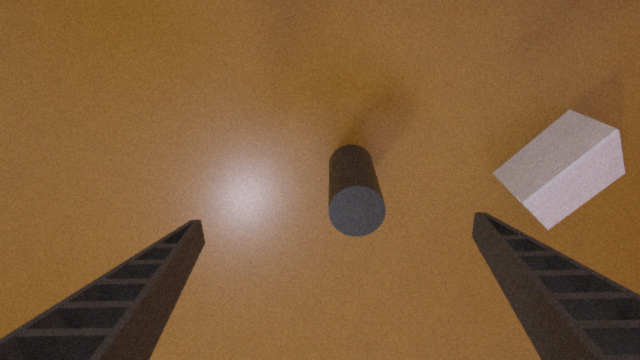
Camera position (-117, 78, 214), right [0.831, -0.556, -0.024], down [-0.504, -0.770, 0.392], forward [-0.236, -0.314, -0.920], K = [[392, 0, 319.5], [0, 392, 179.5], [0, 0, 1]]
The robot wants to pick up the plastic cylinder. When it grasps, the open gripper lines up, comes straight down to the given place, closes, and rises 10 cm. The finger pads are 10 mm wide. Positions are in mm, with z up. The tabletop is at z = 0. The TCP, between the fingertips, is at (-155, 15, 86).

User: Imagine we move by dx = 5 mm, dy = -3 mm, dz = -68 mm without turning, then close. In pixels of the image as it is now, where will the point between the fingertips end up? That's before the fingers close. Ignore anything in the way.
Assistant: (345, 162)

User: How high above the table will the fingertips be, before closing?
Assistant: 18 mm

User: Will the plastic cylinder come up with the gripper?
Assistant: Yes
